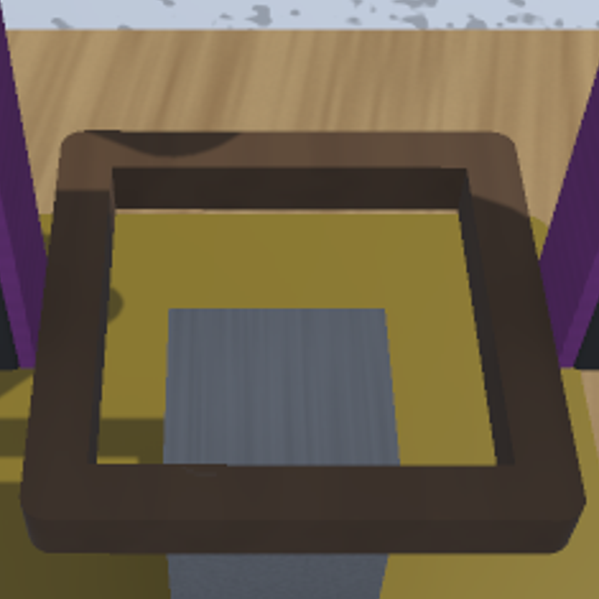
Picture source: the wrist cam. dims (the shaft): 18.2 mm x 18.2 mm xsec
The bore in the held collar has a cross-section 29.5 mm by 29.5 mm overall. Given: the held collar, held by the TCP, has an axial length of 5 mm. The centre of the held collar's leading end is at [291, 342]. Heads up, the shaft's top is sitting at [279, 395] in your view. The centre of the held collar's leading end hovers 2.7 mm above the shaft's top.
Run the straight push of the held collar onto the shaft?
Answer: Yes. It's lined up and straight, so guide it straight on.
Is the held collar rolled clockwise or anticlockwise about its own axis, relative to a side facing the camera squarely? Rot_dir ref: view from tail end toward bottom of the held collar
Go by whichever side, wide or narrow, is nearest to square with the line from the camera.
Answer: Anticlockwise
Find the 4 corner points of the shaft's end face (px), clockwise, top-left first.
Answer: [168, 307], [385, 308], [402, 492], [162, 492]
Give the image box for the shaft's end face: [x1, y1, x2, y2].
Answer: [162, 307, 402, 492]
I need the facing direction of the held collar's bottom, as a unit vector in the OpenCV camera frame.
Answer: [0.00, 0.58, 0.81]
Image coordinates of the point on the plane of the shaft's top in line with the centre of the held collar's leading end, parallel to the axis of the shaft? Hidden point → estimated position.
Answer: [290, 364]
